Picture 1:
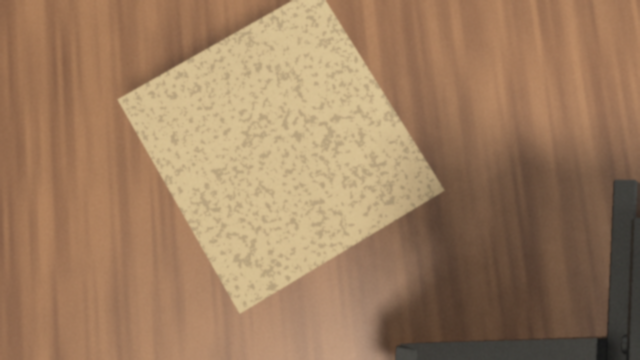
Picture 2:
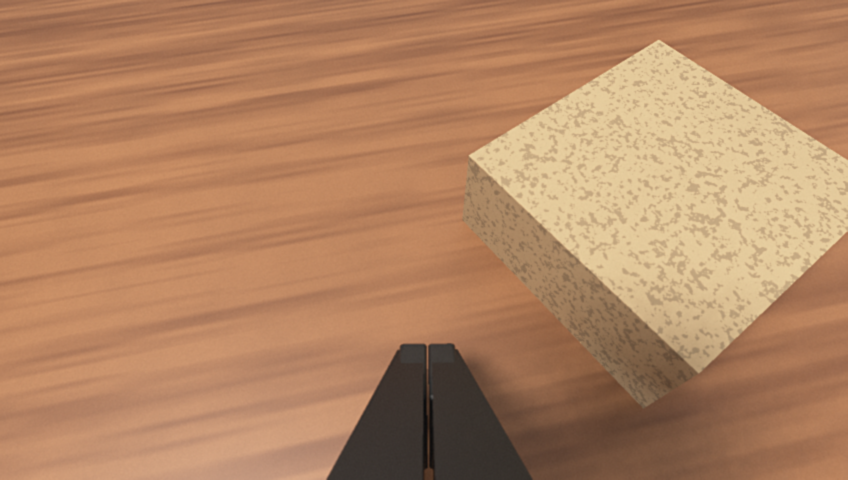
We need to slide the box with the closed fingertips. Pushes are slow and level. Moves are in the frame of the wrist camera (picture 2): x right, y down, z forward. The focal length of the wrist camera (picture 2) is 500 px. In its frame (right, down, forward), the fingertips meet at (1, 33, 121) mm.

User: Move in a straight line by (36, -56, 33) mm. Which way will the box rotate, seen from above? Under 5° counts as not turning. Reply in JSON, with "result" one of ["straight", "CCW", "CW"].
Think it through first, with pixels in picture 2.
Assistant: The push goes from (427, 377) to (543, 166).
In picture 2, it goes mostly up.
The center of mass is at (651, 206).
The push's line passes left of the center of mass.
Pushing up, left of the center of mass, turns it clockwise.
Answer: {"result": "CW"}
